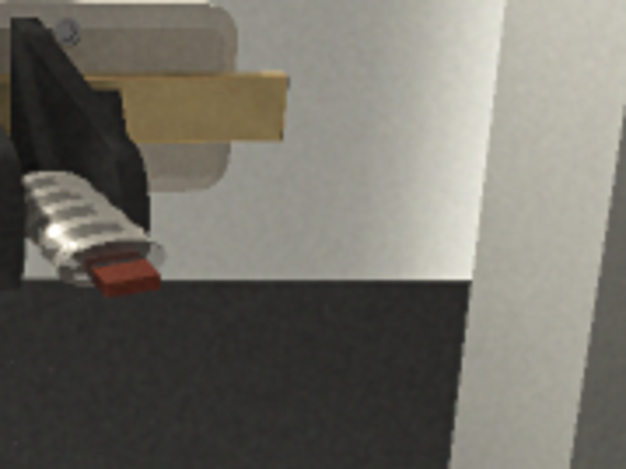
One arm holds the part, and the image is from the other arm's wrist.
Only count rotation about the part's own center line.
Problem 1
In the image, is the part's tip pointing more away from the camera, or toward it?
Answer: toward
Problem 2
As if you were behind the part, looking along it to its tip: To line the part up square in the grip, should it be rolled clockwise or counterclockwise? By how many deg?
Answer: 7.8° counterclockwise
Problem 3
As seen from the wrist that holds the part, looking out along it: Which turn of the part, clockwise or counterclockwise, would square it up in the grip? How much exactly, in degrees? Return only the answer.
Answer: 7.8° counterclockwise
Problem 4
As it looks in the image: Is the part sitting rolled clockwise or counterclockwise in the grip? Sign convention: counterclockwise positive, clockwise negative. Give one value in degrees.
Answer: 7.8
